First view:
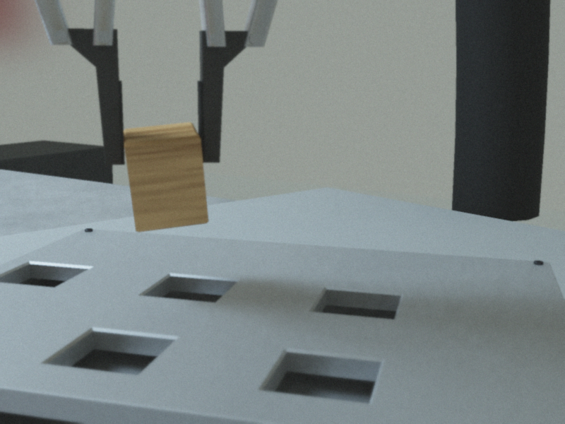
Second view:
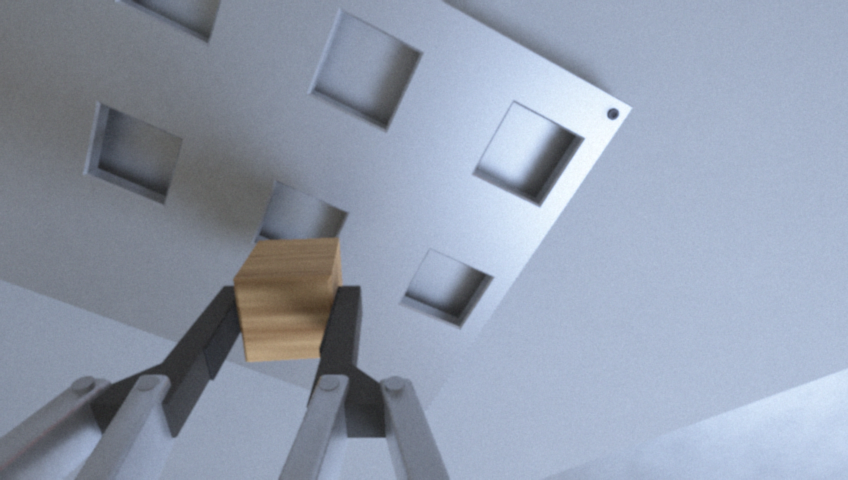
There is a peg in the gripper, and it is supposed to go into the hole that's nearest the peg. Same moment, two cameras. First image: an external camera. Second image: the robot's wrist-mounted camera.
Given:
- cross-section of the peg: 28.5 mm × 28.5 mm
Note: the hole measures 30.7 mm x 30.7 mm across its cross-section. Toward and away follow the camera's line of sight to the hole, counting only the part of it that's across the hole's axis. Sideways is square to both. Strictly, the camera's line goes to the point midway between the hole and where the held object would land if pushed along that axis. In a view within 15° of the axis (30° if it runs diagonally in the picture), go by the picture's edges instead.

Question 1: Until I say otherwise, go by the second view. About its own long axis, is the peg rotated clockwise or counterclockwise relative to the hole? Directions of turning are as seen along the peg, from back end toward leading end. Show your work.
Across its leading end, its midline runs from x=267, y=275 to x=339, y=272
Matched to the hole, that would run from x=269, y=260 to x=336, y=286
So it's rolled about 26° counterclockwise
Final answer: Counterclockwise

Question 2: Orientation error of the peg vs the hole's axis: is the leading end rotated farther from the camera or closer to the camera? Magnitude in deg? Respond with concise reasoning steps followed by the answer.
If it were straight, the peg would be seen about 34° from end-on
It's seen about 25° from end-on
Its back end leans 34 - 25 = 9° closer to the camera, so its leading end points farther from the camera
Final answer: 9° farther

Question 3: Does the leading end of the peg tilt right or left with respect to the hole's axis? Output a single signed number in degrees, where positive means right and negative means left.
-2

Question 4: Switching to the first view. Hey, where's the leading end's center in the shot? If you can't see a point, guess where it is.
x=170, y=217

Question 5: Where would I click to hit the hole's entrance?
x=191, y=286

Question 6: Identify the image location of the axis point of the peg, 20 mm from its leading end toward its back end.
x=164, y=170

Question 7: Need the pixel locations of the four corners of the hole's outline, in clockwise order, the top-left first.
x=140, y=294, x=170, y=273, x=237, y=279, x=213, y=301

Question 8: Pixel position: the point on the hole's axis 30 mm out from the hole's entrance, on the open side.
x=190, y=215

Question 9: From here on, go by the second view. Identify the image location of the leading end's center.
x=303, y=274

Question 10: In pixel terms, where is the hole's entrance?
x=299, y=228

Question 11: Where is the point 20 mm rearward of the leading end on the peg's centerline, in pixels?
x=294, y=298

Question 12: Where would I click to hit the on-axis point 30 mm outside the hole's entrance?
x=280, y=263

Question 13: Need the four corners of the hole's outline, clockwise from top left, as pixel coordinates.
x=276, y=182, x=346, y=213, x=320, y=270, x=253, y=243

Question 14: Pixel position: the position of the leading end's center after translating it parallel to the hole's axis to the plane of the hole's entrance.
x=318, y=239

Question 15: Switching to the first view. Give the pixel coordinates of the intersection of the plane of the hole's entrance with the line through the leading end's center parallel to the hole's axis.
x=171, y=284

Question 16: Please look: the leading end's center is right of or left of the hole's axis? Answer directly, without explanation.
Left

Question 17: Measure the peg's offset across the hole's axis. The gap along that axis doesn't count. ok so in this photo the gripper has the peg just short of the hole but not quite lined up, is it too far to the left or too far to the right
too far to the left

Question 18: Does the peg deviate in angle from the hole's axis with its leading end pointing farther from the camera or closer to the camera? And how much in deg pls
7° farther
